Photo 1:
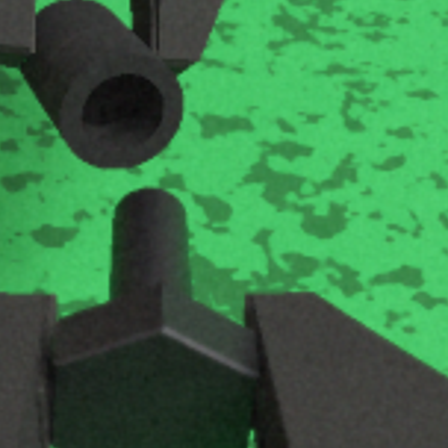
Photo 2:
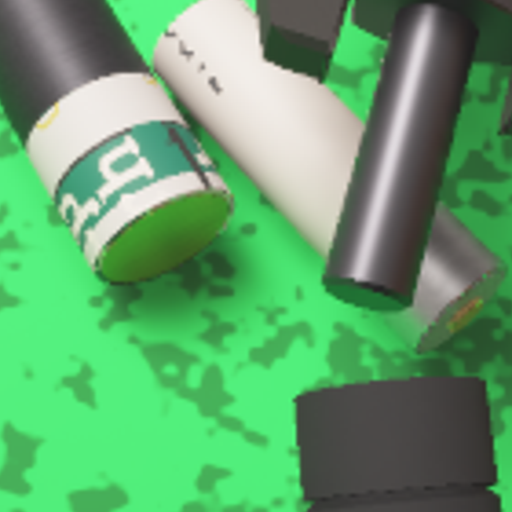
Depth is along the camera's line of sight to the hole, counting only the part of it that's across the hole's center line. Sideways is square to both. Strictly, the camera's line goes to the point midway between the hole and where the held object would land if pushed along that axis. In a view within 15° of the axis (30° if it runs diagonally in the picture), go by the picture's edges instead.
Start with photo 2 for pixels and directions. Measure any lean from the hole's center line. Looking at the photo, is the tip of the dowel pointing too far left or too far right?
It's pointing too far left.
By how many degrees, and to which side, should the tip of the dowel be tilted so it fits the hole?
19° to the right
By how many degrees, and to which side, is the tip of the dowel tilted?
19° to the left
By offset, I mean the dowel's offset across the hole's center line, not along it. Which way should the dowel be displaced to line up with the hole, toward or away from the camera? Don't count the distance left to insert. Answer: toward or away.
toward
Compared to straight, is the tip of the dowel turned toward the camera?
Yes
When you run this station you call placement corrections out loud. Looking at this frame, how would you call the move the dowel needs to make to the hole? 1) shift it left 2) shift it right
2
